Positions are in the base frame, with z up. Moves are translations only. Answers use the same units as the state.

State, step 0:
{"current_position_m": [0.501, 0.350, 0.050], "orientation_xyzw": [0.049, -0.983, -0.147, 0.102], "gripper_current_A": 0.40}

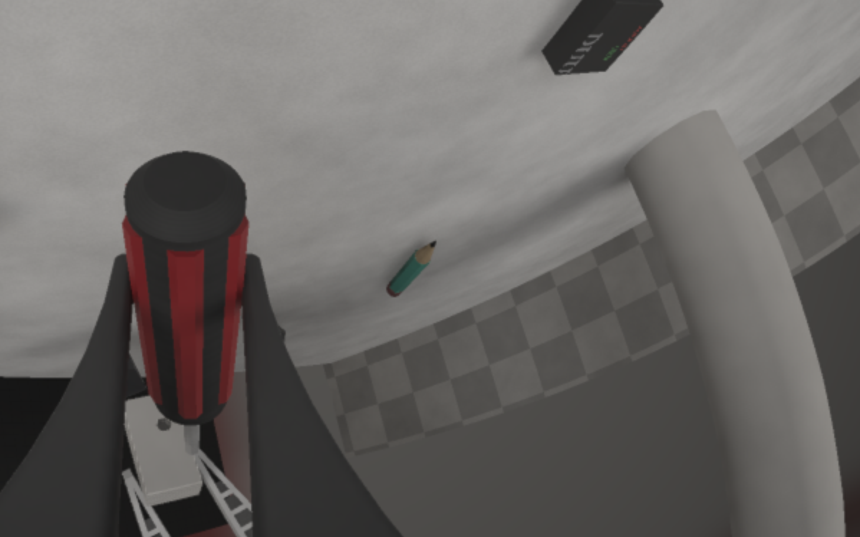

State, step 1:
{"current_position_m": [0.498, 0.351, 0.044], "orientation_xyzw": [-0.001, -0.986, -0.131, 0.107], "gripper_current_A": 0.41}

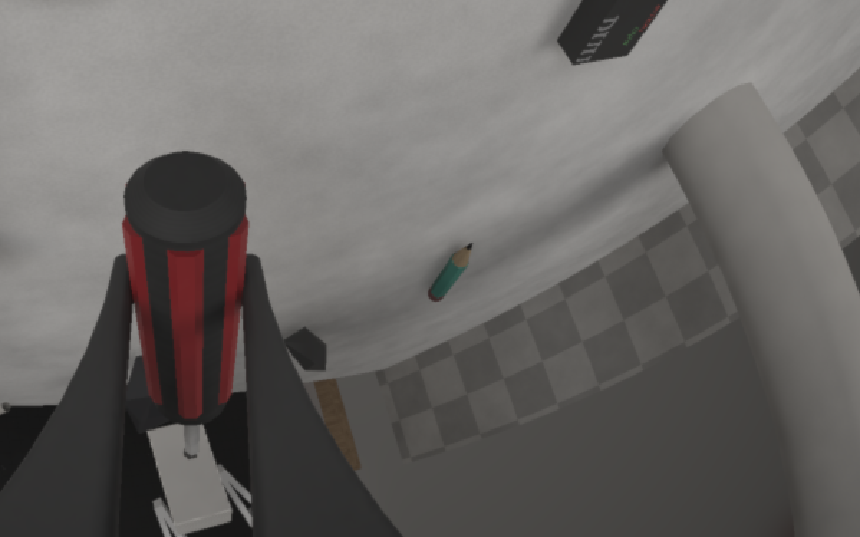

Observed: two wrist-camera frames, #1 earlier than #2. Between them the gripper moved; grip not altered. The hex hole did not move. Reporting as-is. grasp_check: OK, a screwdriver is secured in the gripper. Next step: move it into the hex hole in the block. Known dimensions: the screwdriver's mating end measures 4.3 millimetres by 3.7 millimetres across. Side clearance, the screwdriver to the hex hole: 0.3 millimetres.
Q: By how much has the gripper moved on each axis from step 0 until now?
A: [-0.003, 0.001, -0.006]
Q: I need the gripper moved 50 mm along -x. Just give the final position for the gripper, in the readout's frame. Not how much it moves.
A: [0.448, 0.351, 0.044]
